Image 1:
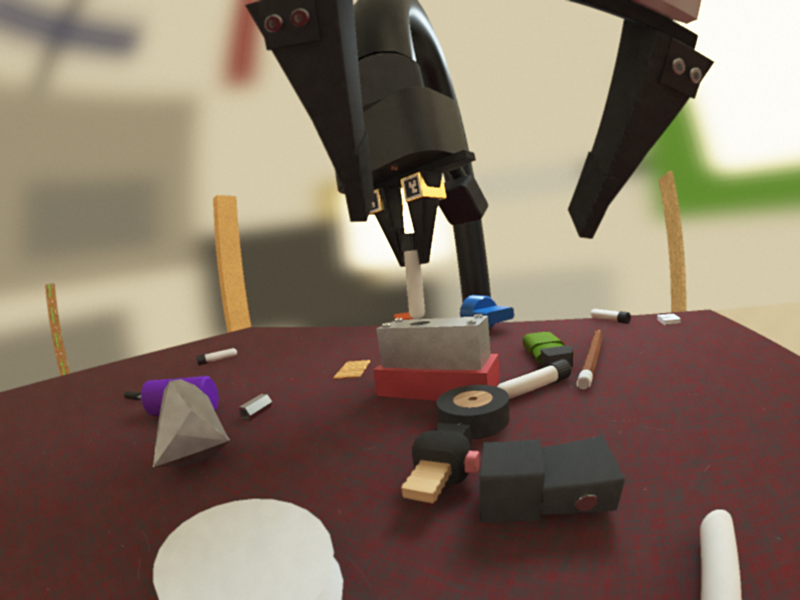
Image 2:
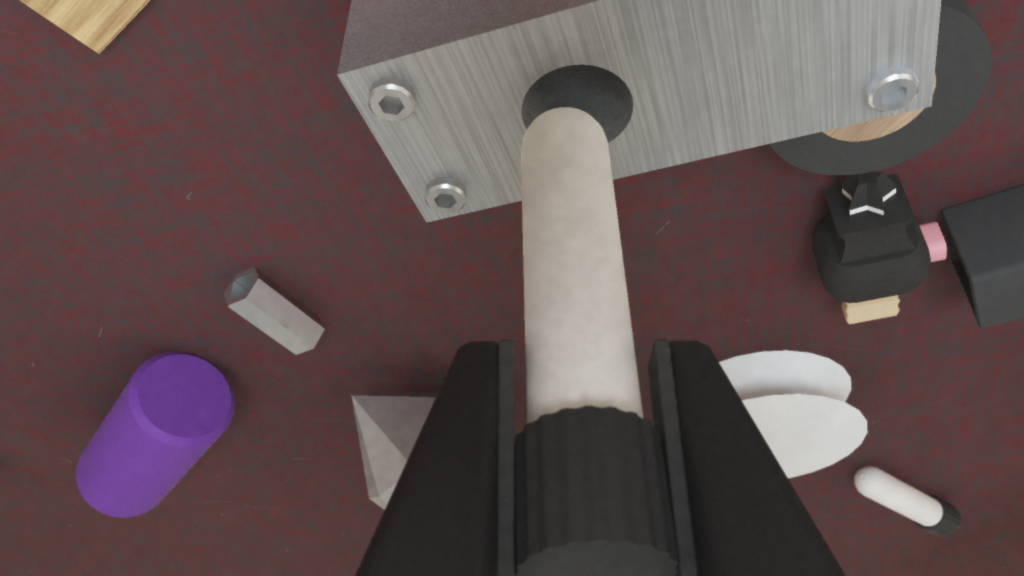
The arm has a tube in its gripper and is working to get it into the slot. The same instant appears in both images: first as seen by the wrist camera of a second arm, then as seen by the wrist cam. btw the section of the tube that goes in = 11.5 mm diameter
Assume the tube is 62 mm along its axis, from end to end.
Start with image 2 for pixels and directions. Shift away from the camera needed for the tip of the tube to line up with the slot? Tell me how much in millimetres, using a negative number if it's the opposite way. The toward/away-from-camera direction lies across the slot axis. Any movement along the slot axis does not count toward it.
0.3
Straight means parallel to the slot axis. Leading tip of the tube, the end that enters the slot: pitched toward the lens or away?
Away
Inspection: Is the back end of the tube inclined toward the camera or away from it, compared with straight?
The back end is inclined 3° toward the camera.
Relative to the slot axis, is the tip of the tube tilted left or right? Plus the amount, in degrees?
1° left
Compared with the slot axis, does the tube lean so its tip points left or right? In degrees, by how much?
1° left
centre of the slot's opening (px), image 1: x=420, y=323
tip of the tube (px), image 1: x=417, y=319
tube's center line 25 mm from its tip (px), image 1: x=414, y=284
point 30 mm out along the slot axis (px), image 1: x=415, y=282
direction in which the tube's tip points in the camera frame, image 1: [0.09, 0.99, 0.06]
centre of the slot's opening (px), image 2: x=577, y=110
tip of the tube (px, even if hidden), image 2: x=562, y=124
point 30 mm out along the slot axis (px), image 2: x=590, y=281
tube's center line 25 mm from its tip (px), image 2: x=572, y=260
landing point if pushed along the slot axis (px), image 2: x=561, y=110
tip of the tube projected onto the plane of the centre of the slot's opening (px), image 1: x=418, y=323
